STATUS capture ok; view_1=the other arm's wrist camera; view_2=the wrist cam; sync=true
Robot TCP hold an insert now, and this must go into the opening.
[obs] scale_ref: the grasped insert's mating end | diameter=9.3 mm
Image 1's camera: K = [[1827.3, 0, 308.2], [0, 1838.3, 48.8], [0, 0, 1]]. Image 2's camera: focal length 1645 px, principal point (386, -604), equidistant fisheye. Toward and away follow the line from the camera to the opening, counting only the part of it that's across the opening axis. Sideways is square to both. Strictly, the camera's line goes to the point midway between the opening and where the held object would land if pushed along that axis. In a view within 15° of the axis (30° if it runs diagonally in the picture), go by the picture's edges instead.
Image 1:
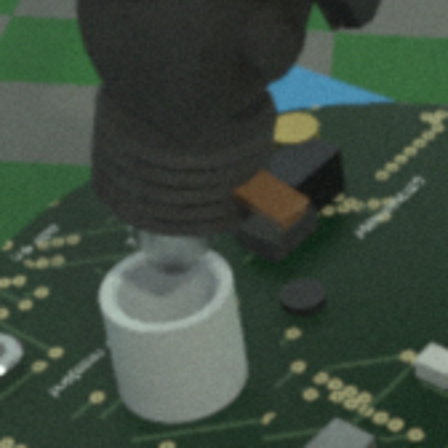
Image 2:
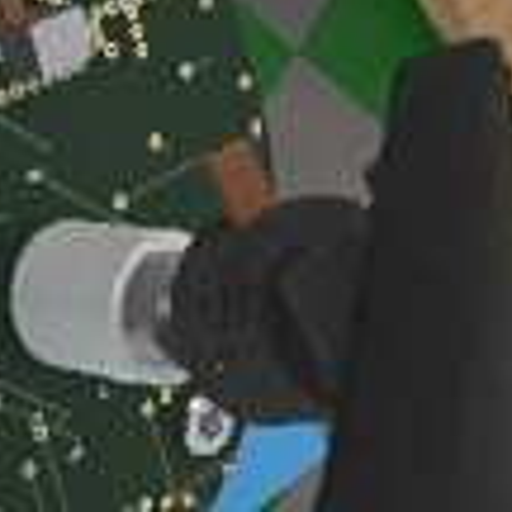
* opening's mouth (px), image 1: (166, 286)
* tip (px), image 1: (172, 257)
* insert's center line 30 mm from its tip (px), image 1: (194, 26)
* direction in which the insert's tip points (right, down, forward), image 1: [-0.11, 0.79, 0.61]
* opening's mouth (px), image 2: (169, 308)
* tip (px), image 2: (174, 327)
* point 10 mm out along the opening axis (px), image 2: (259, 320)
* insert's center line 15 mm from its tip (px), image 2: (293, 313)
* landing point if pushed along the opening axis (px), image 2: (154, 324)
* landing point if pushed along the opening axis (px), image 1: (175, 273)
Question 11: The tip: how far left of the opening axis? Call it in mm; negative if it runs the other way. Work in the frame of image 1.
-1.2
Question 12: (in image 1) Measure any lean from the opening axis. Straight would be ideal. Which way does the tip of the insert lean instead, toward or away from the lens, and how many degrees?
Away from the lens, 7.7°
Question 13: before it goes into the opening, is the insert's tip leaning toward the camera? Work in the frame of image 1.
no
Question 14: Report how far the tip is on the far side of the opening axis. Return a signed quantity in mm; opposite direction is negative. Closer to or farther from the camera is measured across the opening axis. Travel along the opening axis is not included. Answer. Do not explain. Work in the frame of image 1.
1.8
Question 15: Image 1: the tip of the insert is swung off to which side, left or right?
left
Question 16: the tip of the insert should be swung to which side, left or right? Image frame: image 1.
right
